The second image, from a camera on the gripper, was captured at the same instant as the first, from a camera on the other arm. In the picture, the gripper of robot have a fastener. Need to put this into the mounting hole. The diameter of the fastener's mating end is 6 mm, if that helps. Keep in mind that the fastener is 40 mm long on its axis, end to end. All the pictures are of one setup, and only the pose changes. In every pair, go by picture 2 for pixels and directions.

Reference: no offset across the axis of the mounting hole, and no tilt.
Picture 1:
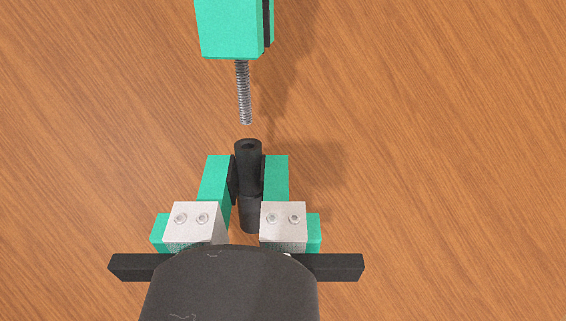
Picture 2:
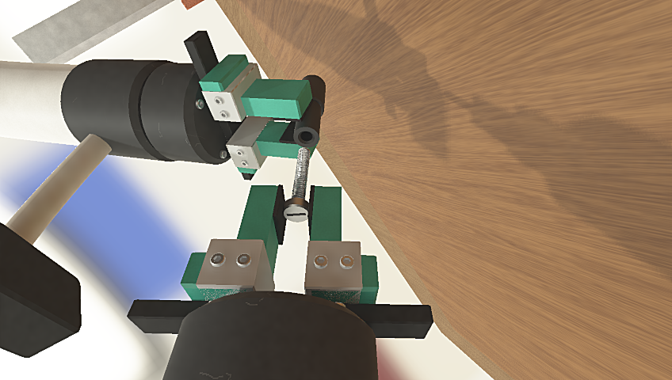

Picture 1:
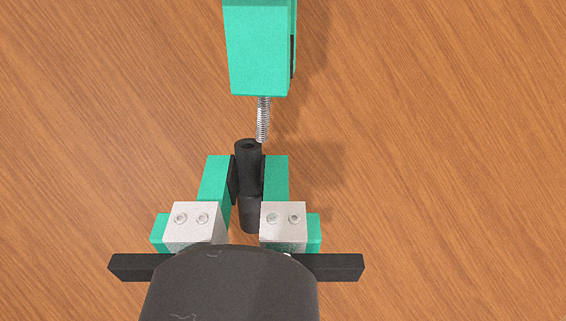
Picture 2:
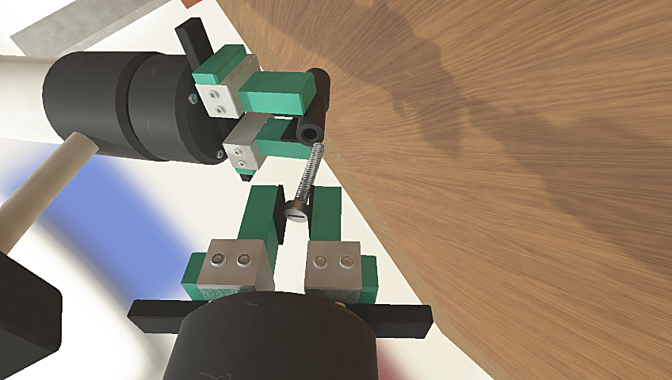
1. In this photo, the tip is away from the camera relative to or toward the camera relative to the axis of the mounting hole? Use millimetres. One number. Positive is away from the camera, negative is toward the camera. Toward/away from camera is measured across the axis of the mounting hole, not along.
5.2

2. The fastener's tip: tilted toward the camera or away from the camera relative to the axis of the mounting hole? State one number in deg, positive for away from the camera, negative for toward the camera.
-9
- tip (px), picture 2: (319, 146)
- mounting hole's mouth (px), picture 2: (310, 135)
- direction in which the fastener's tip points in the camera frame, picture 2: [0.21, -0.79, 0.57]
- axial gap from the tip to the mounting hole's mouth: 0.8 mm

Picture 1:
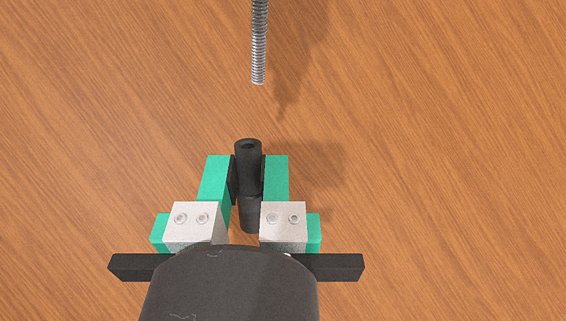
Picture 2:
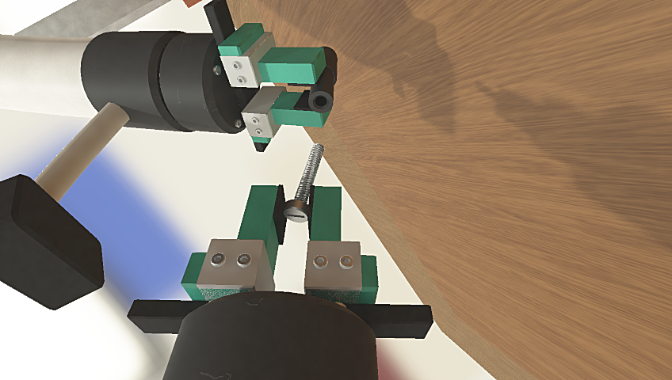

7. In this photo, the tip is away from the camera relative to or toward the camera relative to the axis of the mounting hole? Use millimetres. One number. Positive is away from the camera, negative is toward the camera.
6.1

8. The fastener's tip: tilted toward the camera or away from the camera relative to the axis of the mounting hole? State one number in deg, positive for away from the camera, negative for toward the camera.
-8
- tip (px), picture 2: (318, 147)
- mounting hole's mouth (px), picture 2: (320, 102)
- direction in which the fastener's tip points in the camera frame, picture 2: [0.21, -0.78, 0.59]
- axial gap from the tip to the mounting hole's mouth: 29.9 mm
